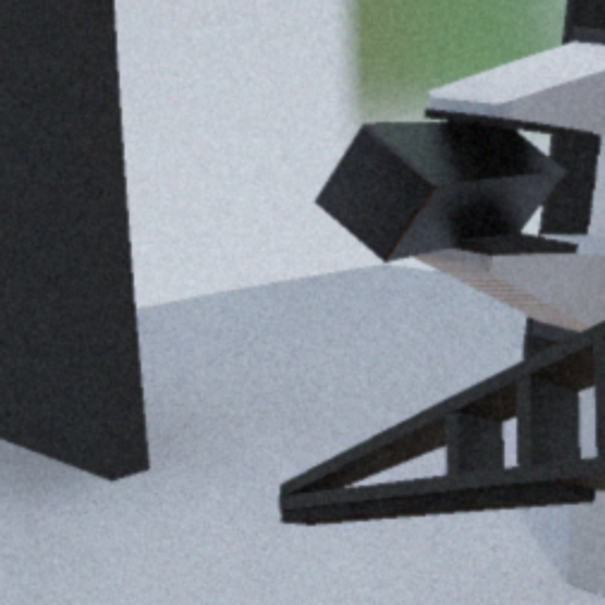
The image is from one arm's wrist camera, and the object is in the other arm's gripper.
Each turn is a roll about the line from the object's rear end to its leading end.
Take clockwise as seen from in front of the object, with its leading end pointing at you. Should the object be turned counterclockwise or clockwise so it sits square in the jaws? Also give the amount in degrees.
counterclockwise, 31°
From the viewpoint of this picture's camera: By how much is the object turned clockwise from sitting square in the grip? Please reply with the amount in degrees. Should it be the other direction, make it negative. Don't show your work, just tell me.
31
